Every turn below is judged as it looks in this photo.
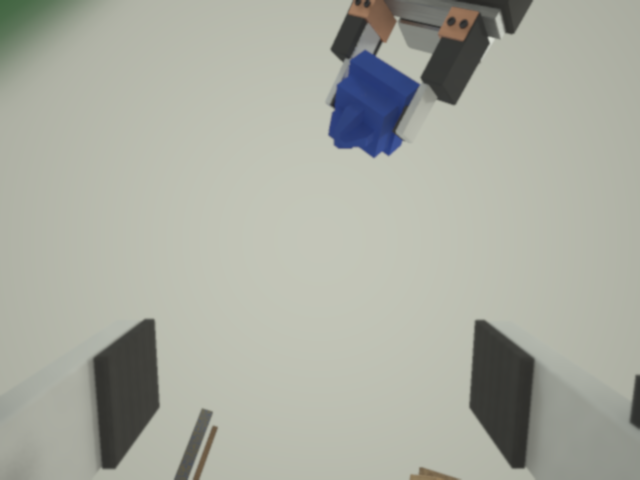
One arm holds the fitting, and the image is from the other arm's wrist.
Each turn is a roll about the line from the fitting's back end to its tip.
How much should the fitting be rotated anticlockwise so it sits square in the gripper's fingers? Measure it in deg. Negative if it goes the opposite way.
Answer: 15
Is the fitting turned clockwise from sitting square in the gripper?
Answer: Yes
